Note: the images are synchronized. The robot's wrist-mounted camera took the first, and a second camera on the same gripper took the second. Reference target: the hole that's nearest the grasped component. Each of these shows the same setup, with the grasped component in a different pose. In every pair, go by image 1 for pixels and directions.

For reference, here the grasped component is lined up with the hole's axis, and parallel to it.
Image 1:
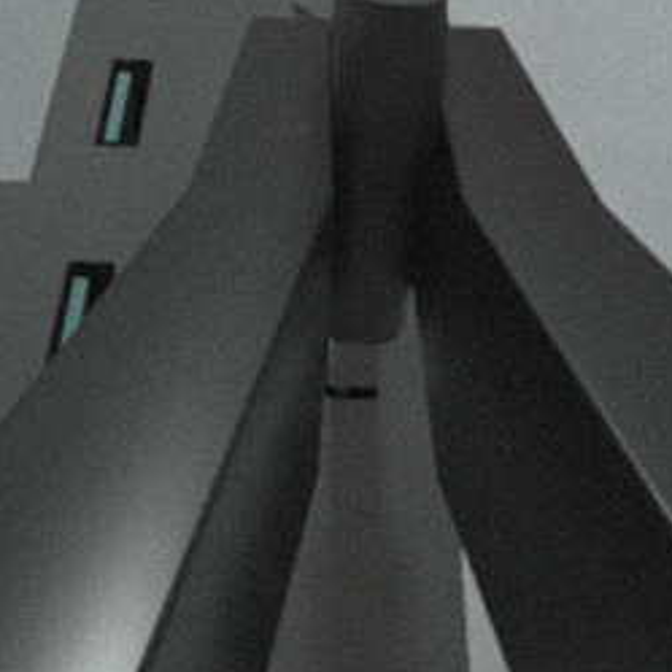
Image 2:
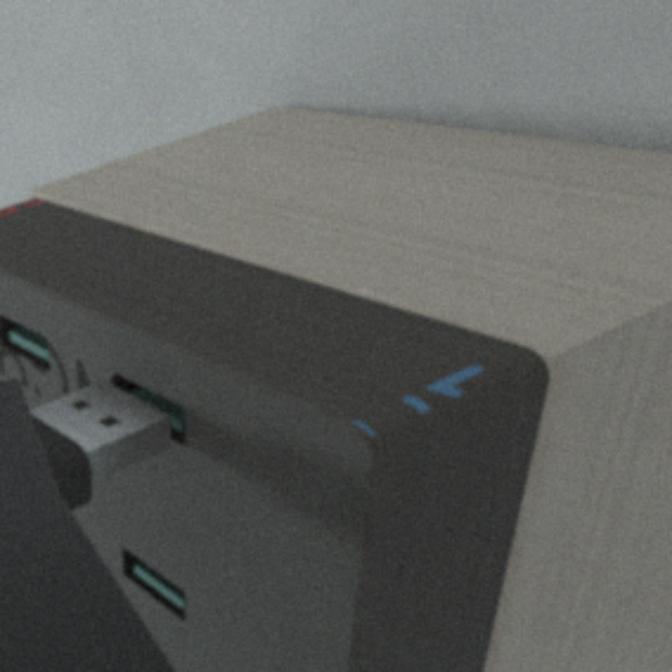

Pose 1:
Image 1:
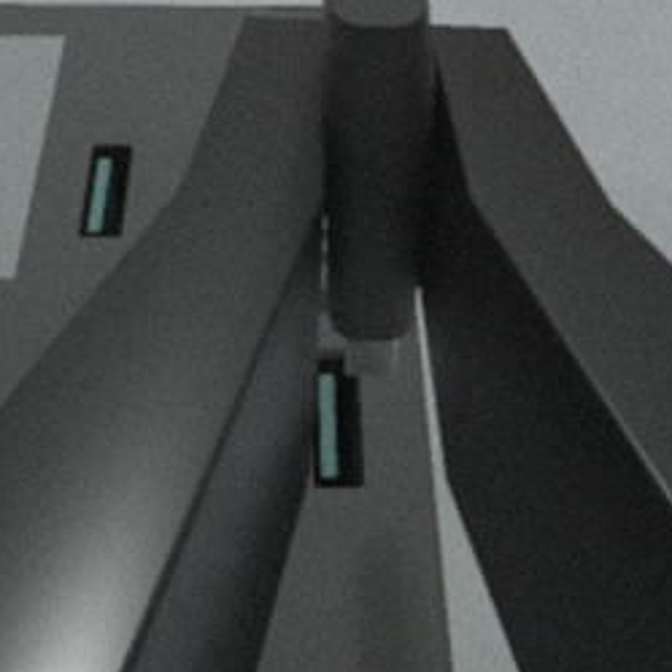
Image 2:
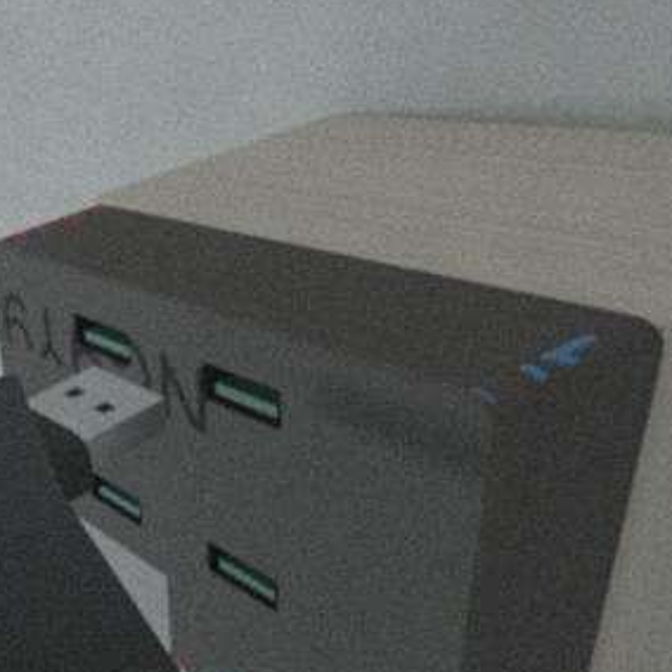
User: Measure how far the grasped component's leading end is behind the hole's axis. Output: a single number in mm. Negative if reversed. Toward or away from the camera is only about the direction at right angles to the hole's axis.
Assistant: 5.1
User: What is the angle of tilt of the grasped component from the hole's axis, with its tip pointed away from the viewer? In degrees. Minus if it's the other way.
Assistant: 3.2
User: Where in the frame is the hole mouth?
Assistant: (336, 419)
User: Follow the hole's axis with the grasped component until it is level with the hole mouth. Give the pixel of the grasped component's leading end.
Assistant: (361, 372)

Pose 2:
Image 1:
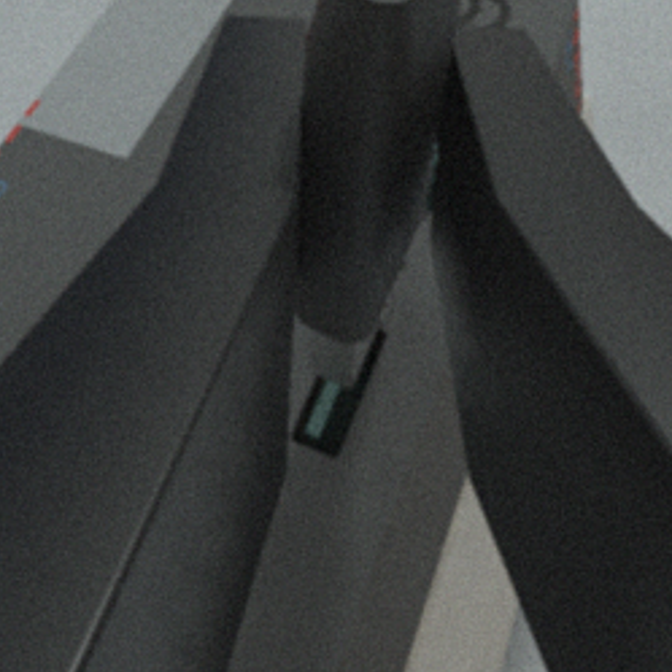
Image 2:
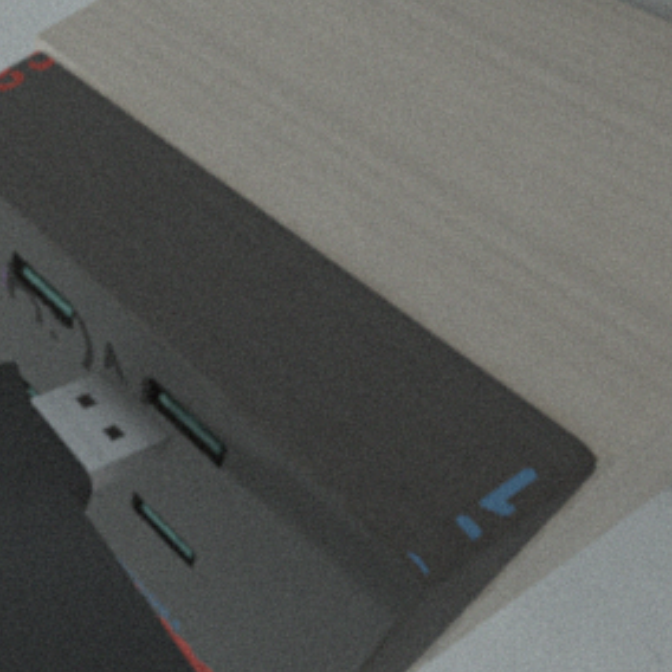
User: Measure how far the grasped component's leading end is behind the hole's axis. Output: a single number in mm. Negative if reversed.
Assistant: 3.4
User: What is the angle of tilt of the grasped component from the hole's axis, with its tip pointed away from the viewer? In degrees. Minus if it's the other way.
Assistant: 3.9
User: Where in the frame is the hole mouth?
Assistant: (340, 384)
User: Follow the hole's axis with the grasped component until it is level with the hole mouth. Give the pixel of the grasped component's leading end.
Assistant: (358, 341)
